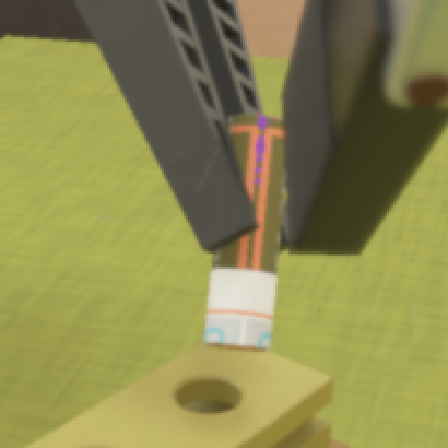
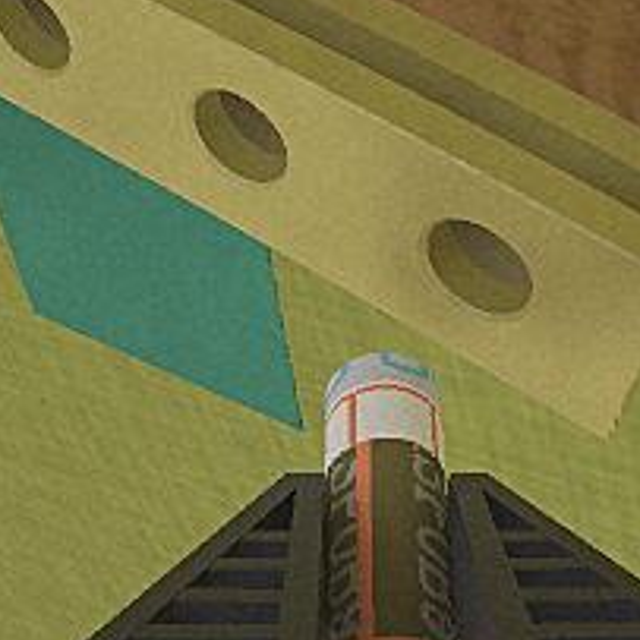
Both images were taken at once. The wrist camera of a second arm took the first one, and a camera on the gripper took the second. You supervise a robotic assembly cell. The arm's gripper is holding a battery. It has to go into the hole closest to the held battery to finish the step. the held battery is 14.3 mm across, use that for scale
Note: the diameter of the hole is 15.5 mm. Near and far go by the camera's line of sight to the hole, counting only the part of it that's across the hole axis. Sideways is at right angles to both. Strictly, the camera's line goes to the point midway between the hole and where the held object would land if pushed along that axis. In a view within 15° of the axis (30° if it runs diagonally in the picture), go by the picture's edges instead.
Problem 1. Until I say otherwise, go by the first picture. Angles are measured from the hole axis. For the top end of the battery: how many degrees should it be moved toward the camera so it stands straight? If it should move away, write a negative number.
+34.3°

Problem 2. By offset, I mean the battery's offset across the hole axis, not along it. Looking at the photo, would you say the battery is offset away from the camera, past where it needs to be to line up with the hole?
No

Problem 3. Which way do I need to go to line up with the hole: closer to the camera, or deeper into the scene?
Deeper into the scene.

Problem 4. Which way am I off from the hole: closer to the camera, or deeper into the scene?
Closer to the camera.

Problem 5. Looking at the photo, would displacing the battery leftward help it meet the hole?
Yes

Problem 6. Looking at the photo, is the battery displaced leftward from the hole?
No

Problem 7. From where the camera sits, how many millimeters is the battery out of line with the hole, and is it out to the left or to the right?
6.3 mm, to the right

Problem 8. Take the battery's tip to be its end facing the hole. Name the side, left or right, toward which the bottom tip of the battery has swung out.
left

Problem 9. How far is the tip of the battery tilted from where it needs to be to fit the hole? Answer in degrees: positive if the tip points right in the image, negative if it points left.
-5.8°
